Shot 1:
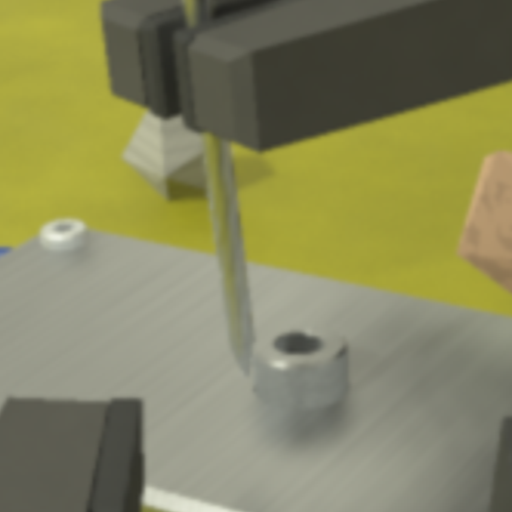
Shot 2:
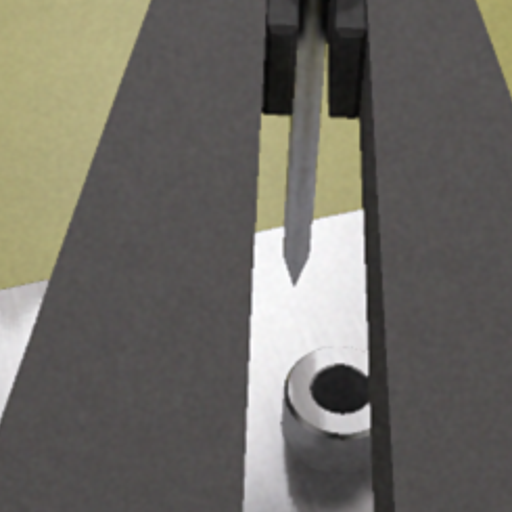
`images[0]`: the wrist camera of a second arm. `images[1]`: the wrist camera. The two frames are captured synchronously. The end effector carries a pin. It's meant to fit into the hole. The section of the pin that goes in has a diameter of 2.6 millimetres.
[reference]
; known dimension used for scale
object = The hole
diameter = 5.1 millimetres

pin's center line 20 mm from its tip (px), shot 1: [221, 184]
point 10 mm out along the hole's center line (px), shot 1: [295, 251]
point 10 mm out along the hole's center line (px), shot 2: [349, 310]
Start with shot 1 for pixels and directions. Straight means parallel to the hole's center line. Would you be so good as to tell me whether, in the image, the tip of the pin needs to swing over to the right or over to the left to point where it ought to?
It needs to swing 3° over to the left.
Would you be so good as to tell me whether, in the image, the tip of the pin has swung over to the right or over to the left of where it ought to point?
It has swung 3° over to the right.
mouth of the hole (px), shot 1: [299, 343]
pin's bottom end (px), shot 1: [246, 377]
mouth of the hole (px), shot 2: [341, 388]
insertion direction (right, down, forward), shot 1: [0.03, 0.84, 0.54]
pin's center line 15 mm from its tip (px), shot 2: [302, 156]
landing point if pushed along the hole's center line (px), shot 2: [293, 296]
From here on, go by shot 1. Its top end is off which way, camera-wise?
Toward the camera.
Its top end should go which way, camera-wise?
Away from the camera.
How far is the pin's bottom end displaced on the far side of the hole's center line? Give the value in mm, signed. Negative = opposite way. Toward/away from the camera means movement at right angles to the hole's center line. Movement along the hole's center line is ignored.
-9.5
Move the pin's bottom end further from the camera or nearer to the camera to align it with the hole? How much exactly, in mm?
9.5 mm further
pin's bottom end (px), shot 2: [294, 286]
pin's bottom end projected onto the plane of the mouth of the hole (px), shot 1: [247, 389]
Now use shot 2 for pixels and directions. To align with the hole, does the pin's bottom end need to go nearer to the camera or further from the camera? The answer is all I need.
nearer
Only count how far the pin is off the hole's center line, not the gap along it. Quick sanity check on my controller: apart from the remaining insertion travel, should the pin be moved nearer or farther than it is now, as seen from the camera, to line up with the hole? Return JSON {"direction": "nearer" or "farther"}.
{"direction": "nearer"}
